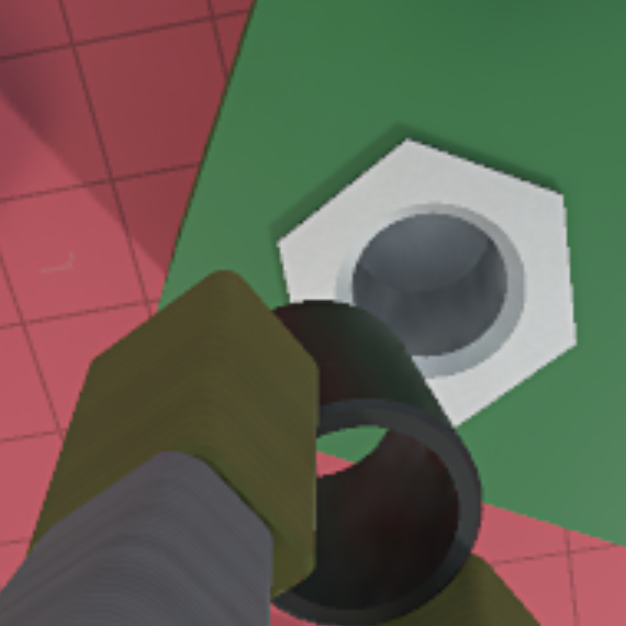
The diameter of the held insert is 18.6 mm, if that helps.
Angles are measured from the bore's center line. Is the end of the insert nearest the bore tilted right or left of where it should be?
left

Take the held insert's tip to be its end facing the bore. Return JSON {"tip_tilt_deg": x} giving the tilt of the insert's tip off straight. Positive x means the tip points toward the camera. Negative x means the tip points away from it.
{"tip_tilt_deg": -7}

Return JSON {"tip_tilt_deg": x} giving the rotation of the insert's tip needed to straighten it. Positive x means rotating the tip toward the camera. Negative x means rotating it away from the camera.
{"tip_tilt_deg": 7}

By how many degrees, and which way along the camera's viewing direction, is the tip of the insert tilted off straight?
7° away from the camera

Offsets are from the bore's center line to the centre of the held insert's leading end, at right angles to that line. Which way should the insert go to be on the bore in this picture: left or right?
right

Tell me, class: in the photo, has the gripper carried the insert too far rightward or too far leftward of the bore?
It has carried it too far leftward.

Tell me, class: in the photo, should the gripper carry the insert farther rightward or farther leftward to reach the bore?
It should carry it farther rightward.

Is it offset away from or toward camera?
Toward
